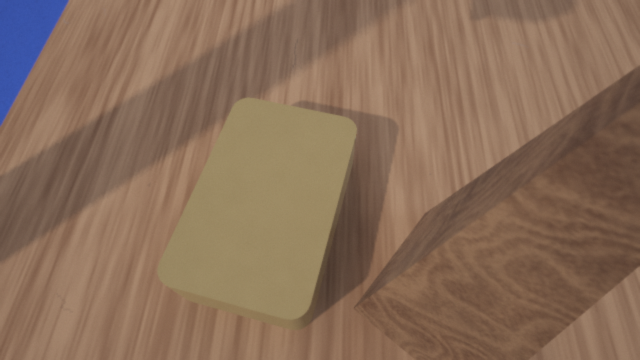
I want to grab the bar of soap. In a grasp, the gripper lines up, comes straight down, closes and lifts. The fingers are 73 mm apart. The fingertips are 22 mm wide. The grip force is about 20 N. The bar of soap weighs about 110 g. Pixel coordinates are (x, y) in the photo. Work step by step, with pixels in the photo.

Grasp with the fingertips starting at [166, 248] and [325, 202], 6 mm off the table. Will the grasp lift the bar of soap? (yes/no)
Way in: a finger hits the bar of soap at [318, 160].
Answer: no
